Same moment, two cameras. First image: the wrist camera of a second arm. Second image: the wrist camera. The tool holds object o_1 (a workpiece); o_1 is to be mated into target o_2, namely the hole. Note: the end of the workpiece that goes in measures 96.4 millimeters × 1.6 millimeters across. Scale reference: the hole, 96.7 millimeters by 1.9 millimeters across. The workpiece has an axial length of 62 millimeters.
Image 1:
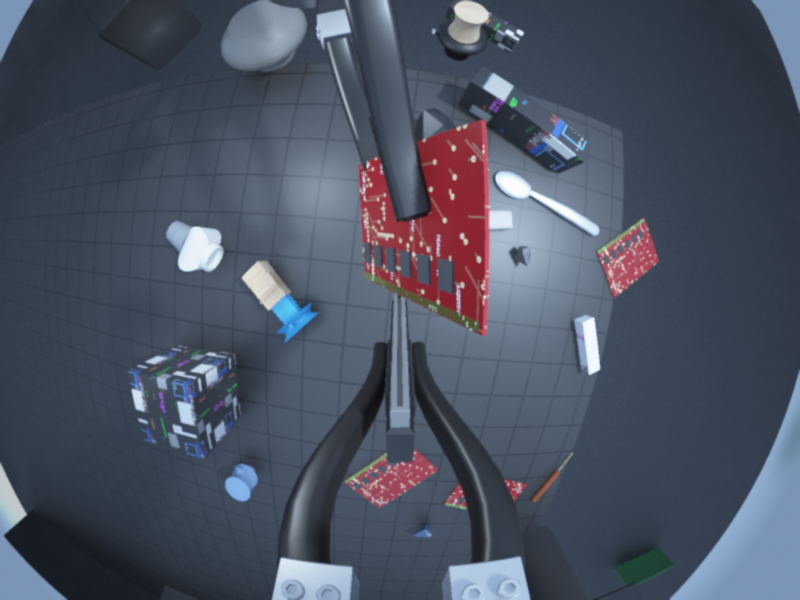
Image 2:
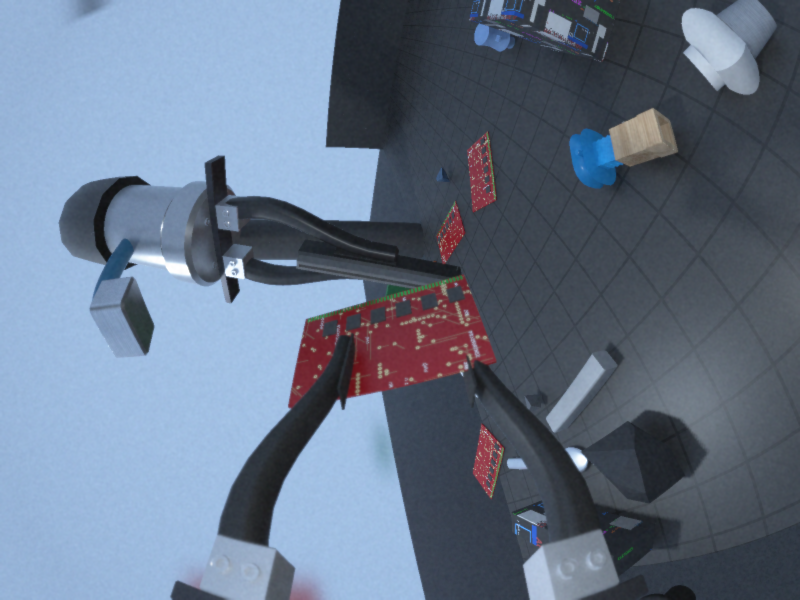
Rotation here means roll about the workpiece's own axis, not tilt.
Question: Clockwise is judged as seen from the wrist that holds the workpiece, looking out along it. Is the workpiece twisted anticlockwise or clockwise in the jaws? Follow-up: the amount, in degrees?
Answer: 15 degrees anticlockwise
